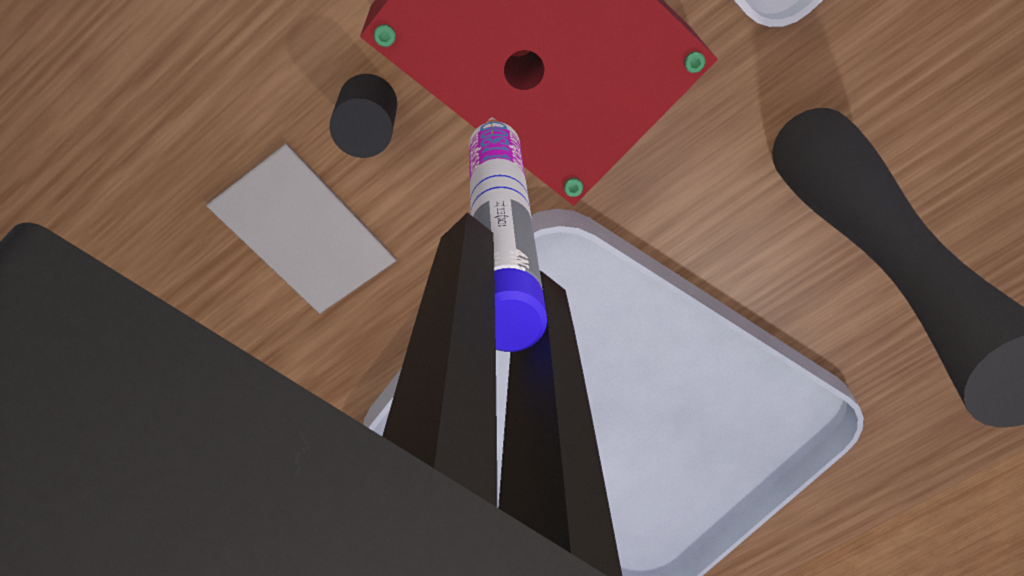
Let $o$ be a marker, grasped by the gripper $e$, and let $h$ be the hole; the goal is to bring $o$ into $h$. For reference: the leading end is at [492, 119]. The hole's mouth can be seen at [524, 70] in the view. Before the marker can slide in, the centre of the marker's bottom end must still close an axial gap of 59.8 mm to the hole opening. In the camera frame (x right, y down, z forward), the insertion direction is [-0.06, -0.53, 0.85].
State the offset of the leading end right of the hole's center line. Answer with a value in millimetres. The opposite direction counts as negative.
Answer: -11.0
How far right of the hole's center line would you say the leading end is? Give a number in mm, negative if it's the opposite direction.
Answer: -11.0
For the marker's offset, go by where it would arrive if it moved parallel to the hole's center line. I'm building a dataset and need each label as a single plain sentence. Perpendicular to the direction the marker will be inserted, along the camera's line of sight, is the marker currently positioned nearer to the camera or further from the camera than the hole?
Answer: It is positioned nearer to the camera.
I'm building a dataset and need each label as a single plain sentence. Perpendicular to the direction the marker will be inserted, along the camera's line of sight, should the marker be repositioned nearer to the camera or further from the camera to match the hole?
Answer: It should be repositioned further from the camera.
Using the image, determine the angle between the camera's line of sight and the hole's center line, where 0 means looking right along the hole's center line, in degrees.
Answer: 18
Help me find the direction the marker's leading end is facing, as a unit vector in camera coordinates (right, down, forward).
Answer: [-0.06, -0.53, 0.85]
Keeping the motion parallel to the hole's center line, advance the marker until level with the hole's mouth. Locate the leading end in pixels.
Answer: [486, 51]
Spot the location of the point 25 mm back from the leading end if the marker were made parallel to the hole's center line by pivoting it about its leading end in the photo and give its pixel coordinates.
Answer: [495, 158]
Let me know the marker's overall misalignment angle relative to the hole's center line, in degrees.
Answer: 0
